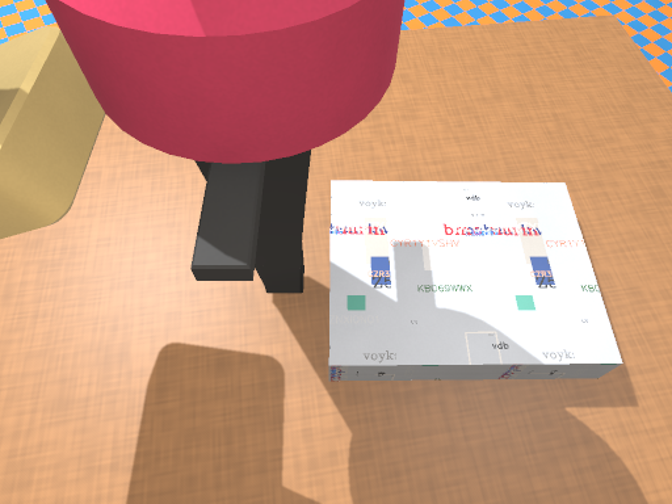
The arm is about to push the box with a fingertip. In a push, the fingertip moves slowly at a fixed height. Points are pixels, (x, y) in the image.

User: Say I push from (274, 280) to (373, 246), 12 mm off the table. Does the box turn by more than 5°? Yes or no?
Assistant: Yes
